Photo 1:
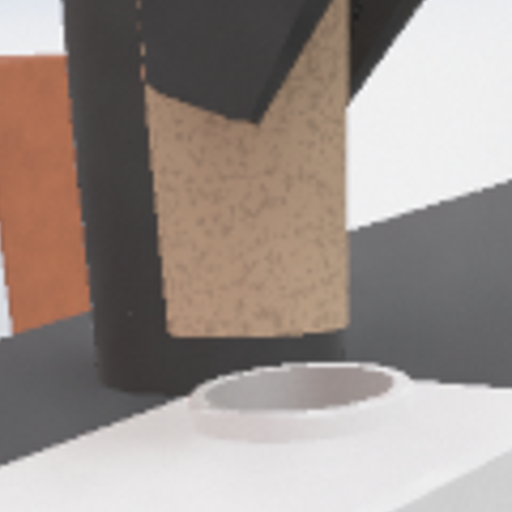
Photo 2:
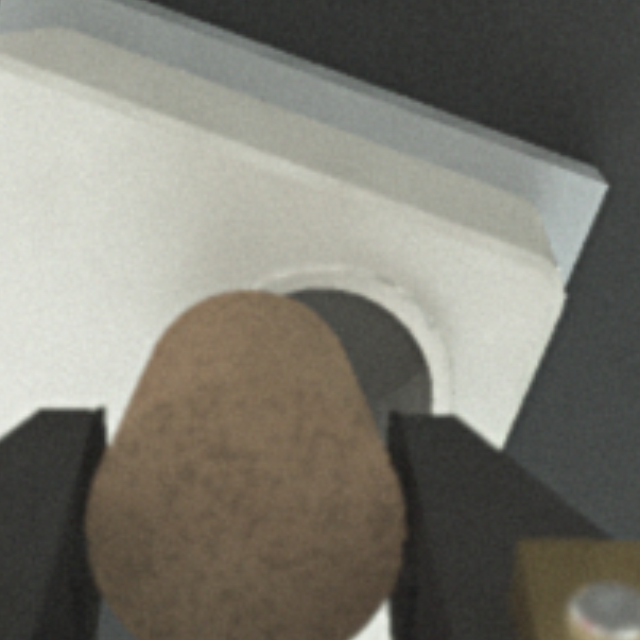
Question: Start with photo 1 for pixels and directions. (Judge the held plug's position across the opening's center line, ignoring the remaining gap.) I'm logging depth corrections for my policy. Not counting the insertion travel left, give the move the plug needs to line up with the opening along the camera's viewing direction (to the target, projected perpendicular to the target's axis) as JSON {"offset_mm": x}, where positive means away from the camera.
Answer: {"offset_mm": 6.0}

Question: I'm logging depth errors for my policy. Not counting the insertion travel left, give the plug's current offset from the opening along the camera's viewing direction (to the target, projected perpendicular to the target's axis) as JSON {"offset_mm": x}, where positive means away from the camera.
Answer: {"offset_mm": -6.0}

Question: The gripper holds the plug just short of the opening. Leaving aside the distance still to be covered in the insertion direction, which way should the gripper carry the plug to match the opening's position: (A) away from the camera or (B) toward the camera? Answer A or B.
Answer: A

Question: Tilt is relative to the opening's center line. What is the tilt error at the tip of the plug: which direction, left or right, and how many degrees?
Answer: Left, 2.0°

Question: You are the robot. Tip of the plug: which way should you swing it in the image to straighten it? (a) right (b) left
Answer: a

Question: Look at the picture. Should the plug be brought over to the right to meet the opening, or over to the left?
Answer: right

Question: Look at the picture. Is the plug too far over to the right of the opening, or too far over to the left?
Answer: left

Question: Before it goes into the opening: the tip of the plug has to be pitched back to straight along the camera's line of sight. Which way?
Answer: Away from the lens
